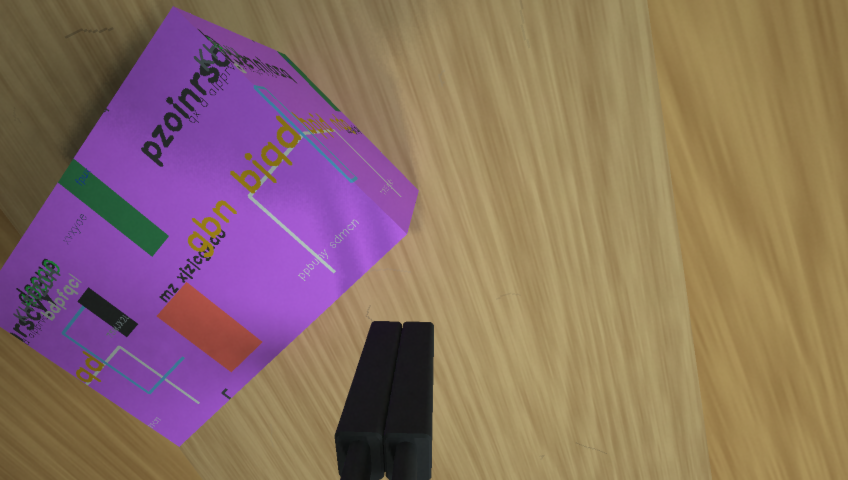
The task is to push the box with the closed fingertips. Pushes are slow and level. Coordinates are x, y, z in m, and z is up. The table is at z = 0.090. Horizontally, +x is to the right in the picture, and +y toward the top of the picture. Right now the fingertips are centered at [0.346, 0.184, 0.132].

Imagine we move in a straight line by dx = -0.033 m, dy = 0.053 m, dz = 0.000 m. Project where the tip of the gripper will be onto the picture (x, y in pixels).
[268, 156]

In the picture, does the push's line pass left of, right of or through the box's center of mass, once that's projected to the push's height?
Right of it

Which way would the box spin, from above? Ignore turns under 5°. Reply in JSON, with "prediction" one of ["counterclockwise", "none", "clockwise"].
{"prediction": "counterclockwise"}

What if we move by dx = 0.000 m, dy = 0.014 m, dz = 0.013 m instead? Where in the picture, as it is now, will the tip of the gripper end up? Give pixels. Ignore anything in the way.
[396, 321]

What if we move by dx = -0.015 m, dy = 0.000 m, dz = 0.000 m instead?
[354, 337]

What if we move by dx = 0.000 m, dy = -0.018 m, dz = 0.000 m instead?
[404, 387]

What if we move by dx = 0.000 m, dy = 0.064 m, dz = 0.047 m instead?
[352, 105]

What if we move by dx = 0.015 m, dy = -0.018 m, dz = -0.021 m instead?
[448, 348]

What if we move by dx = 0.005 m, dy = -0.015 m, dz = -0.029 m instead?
[422, 326]

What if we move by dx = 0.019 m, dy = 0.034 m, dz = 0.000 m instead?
[470, 231]
